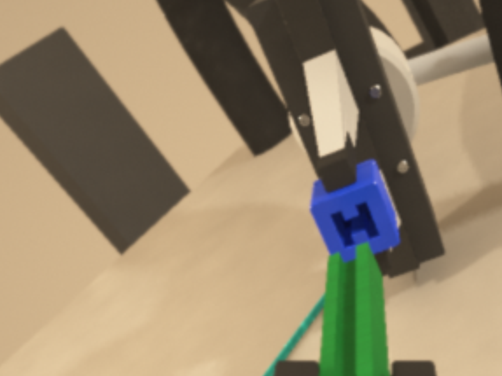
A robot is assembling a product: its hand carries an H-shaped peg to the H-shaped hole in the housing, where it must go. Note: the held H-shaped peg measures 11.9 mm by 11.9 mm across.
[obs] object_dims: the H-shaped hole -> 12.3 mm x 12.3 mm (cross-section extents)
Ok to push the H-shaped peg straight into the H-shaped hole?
Yes. It's lined up and straight, so slide it straight in.
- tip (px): (355, 266)
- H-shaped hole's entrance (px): (355, 225)
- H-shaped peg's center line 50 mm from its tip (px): (355, 364)
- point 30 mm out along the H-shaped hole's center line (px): (355, 266)
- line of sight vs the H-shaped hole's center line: 22°
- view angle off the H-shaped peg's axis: 26°
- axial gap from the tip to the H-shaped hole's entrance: 29.3 mm
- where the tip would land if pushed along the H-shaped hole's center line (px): (355, 226)
